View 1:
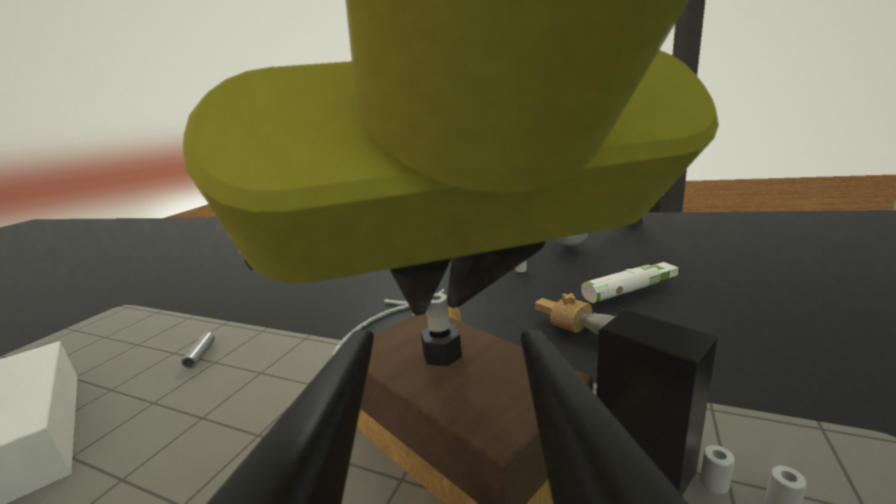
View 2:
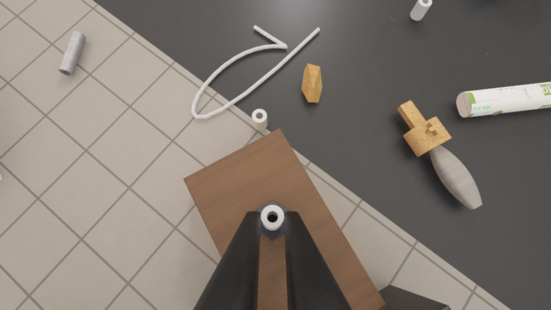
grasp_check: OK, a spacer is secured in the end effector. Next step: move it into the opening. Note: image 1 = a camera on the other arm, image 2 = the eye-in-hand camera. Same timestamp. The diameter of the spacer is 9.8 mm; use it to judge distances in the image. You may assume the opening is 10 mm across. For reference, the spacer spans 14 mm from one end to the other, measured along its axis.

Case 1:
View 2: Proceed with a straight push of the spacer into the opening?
Yes. It's lined up and straight, so push it straight in.
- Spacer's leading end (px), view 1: [439, 326]
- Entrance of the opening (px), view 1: [439, 332]
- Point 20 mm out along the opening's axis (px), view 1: [435, 293]
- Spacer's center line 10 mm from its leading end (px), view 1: [437, 306]
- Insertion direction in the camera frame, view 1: [0.09, 0.93, 0.35]
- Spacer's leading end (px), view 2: [272, 219]
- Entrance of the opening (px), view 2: [272, 219]
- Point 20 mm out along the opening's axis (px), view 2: [272, 216]
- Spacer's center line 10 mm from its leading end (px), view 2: [272, 217]
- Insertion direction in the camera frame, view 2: [0.00, 0.27, 0.96]
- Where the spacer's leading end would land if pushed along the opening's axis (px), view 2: [272, 219]
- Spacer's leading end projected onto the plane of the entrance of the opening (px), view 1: [439, 332]
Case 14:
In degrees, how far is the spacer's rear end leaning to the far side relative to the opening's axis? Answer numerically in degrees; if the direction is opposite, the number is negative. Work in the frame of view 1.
0.0
